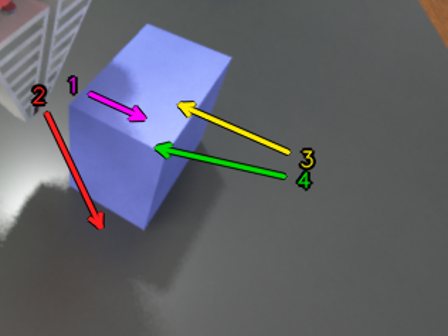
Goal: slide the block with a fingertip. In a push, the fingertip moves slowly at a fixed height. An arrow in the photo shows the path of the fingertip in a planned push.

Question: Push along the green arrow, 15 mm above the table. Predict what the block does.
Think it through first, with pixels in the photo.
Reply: The push goes from [284, 176] to [157, 147].
In the photo, it goes mostly left.
The center of mass is at [145, 125]. Projected to the push's height, it's at [141, 144].
The push's line passes through the center of mass.
Pushing left, through the center of mass, slides it with almost no turn.
Answer: It slides along with almost no turn.
